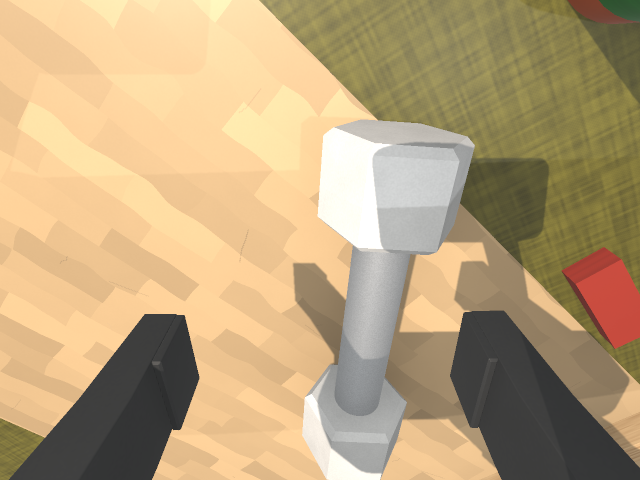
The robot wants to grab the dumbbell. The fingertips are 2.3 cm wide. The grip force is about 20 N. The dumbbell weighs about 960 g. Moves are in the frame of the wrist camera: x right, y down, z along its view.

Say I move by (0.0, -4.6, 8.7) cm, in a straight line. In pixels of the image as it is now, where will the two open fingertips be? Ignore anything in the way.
(253, 205) and (391, 204)

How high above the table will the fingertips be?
-1.4 cm

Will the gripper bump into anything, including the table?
Yes

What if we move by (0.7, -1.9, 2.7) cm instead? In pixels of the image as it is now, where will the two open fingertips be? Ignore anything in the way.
(239, 269) and (444, 267)

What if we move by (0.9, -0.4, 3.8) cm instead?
(253, 305) and (441, 303)

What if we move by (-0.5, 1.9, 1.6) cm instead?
(195, 392) and (421, 391)

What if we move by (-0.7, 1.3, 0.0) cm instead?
(166, 396) and (428, 394)
